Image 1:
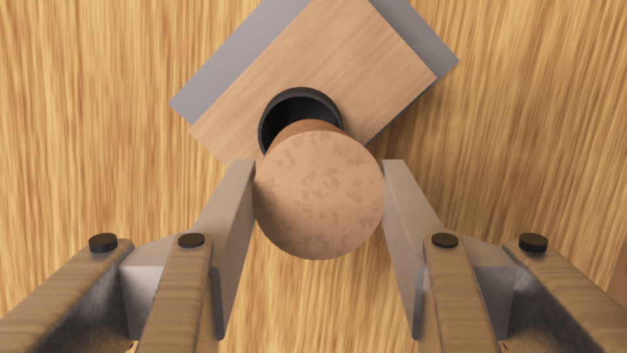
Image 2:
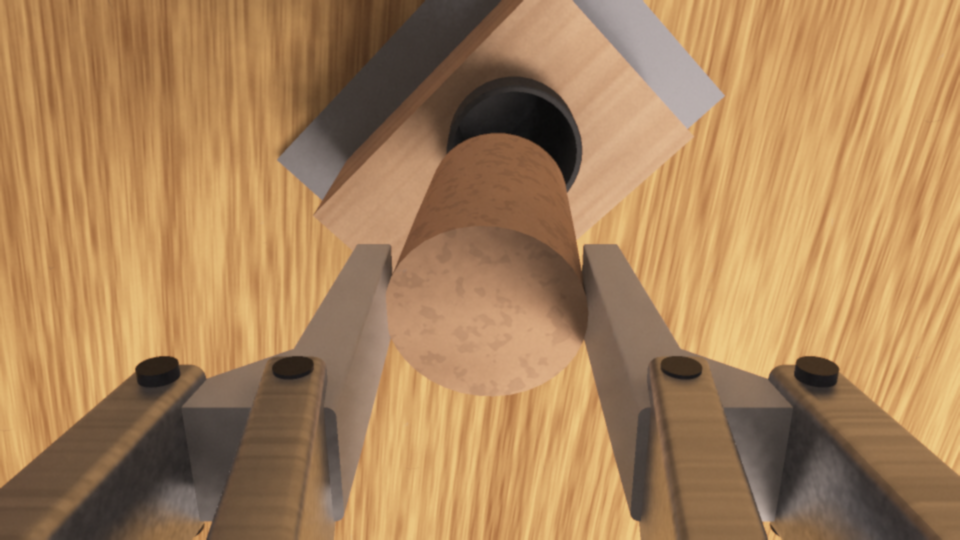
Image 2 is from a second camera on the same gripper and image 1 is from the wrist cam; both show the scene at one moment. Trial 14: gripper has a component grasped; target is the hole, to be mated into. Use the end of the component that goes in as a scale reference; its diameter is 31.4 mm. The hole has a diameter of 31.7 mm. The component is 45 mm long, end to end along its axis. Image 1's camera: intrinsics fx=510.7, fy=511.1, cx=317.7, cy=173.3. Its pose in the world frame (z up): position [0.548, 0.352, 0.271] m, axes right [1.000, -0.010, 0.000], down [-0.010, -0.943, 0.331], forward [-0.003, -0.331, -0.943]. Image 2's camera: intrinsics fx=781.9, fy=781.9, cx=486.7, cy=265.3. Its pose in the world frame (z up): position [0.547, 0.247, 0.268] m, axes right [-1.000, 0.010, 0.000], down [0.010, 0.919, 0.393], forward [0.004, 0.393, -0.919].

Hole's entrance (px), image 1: (300, 135)
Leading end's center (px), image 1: (311, 162)
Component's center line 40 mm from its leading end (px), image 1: (317, 191)
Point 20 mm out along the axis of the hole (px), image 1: (299, 150)
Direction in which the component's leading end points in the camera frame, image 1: [-0.06, -0.21, 0.98]
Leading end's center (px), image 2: (498, 197)
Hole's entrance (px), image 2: (514, 154)
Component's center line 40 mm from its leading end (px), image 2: (487, 299)
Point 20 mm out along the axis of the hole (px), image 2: (517, 177)
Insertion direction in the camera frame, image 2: [0.00, -0.39, 0.92]
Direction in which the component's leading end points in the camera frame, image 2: [0.06, -0.50, 0.86]
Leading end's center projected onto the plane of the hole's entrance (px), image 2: (496, 154)
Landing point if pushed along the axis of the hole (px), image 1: (312, 135)
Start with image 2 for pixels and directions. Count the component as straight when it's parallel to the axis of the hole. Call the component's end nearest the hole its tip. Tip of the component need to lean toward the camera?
No
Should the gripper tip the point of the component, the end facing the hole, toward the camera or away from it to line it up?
Away from it
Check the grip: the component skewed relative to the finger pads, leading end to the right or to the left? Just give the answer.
Right
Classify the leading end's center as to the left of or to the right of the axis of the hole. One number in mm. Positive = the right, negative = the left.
-4.6
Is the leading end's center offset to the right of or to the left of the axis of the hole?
Left
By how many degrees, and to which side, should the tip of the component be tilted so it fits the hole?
4° to the left
